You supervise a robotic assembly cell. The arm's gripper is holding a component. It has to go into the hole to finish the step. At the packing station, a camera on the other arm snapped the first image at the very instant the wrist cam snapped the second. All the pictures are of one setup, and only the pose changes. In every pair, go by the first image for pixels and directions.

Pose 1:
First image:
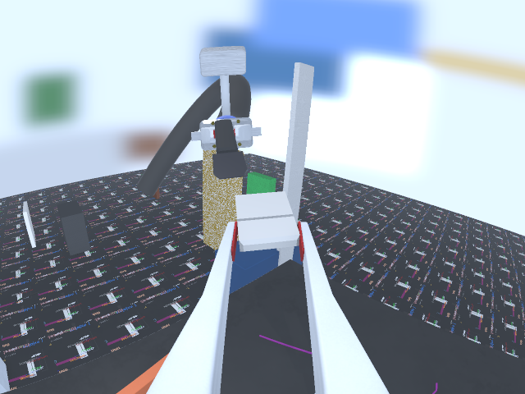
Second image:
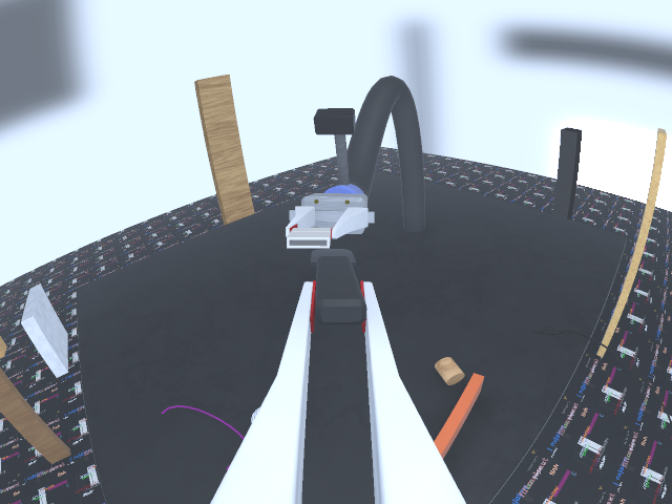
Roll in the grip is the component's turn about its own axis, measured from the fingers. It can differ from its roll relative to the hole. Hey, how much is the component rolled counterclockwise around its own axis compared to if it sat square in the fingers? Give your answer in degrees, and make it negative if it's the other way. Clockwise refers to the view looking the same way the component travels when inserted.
0

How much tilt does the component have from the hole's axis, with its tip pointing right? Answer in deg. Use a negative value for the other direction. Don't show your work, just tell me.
3

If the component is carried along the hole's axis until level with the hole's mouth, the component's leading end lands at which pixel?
(232, 198)

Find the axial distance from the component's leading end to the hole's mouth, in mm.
25.8 mm

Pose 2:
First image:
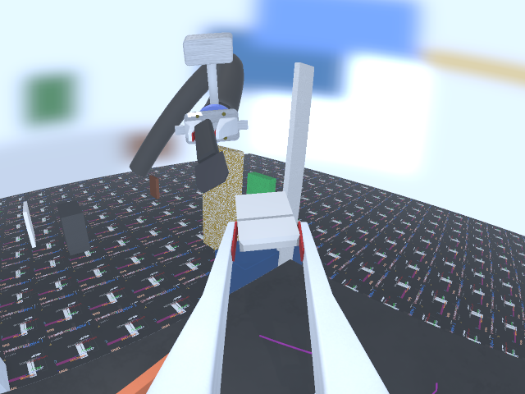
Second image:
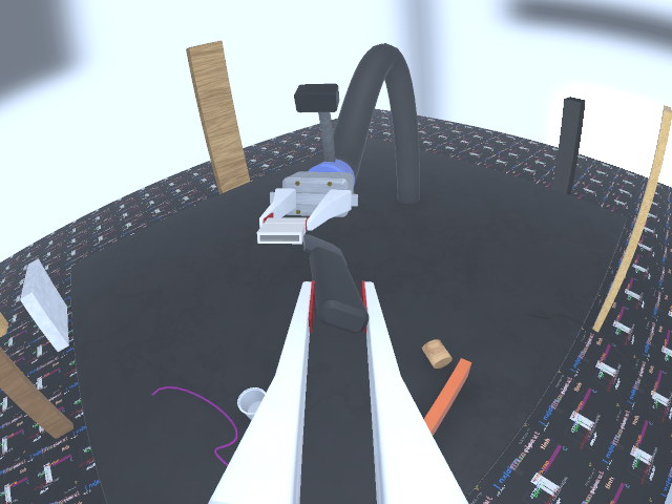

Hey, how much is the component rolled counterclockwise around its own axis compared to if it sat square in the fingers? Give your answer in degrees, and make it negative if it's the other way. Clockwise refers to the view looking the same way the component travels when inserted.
-24

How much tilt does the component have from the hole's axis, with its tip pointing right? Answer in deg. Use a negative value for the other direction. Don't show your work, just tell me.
7

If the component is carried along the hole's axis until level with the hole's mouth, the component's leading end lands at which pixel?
(213, 198)

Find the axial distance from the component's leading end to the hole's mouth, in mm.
12.5 mm
